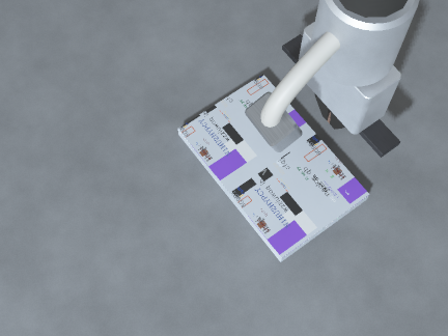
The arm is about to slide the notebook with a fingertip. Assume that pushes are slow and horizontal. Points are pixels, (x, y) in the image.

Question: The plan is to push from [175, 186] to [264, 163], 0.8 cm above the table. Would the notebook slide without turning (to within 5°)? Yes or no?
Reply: Yes
